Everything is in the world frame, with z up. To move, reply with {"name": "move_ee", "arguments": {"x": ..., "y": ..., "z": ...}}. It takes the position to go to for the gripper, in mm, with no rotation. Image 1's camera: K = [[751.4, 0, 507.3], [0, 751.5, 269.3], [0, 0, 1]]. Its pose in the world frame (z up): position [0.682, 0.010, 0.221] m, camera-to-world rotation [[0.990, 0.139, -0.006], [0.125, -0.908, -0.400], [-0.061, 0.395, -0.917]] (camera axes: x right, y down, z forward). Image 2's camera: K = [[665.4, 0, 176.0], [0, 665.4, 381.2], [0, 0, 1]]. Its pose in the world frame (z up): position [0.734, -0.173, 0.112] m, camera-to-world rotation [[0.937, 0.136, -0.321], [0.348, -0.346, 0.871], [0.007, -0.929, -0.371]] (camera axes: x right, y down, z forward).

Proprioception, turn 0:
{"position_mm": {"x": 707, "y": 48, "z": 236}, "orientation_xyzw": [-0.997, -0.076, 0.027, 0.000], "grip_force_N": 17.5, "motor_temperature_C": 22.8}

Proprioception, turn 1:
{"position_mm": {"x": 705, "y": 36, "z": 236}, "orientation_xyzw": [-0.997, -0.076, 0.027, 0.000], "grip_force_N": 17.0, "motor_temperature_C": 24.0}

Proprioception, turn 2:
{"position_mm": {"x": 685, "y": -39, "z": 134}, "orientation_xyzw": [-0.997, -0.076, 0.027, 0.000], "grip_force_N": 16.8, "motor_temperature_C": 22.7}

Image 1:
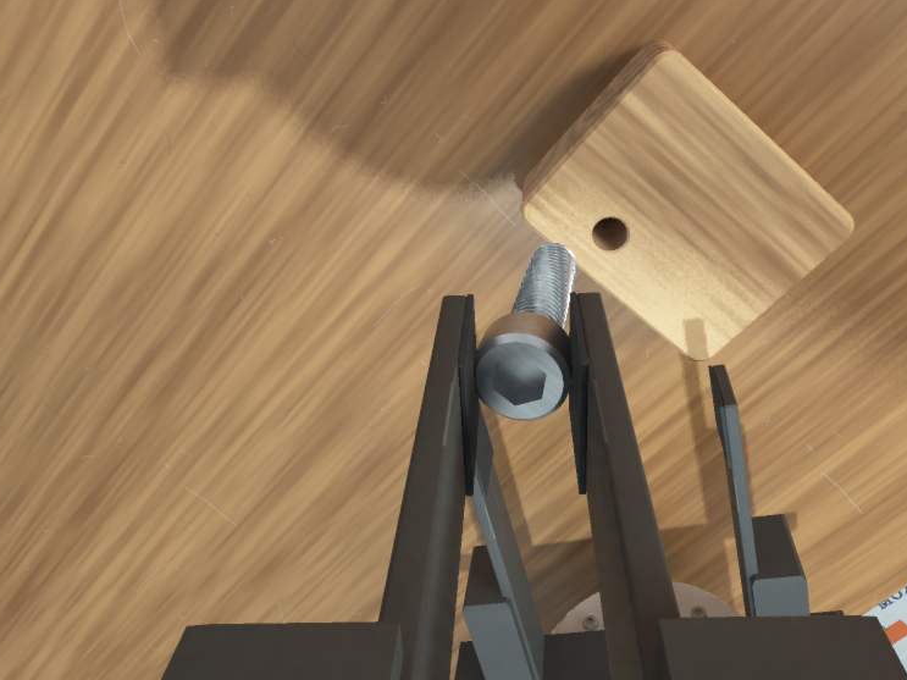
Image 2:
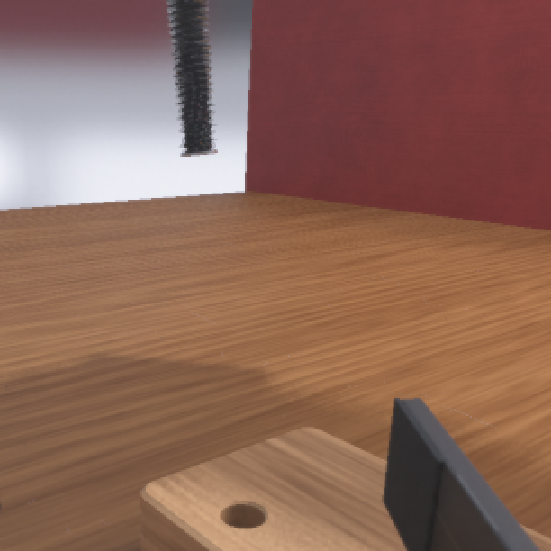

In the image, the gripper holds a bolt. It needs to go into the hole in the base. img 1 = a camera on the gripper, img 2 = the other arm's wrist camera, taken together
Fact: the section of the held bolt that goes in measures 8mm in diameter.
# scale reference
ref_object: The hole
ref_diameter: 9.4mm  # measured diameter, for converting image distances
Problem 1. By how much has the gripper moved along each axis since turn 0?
{"x": -22, "y": -87, "z": -102}

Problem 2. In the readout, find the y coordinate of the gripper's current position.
-39 mm

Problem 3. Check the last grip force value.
16.8 N
